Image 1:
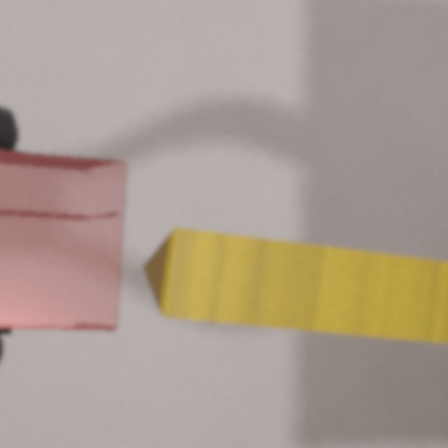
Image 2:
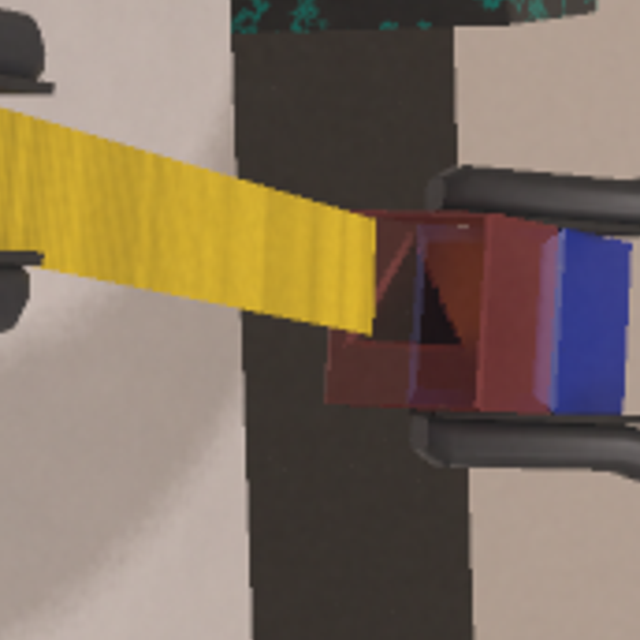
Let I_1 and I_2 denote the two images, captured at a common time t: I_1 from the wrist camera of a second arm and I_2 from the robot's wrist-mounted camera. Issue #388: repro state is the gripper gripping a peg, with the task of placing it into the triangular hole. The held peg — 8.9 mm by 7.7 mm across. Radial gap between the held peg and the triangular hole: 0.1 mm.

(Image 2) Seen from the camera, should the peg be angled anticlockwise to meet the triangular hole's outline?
Yes
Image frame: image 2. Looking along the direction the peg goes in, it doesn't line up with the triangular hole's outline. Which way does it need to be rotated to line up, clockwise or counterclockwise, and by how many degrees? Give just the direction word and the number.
counterclockwise 25.7
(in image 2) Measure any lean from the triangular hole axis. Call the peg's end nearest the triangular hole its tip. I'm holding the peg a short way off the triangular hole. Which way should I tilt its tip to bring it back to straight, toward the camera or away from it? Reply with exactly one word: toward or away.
away
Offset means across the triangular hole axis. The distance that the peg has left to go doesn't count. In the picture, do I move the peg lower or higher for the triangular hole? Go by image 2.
Move it lower in the picture.
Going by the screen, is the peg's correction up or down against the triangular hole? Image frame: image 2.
The correction is down on the screen.
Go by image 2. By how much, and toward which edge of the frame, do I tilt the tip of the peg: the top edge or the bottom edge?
3.2° toward the top edge
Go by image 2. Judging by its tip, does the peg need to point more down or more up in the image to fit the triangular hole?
up
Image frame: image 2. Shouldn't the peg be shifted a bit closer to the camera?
Yes
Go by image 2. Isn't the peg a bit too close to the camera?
No
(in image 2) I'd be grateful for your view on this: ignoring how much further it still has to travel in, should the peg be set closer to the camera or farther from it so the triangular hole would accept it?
closer
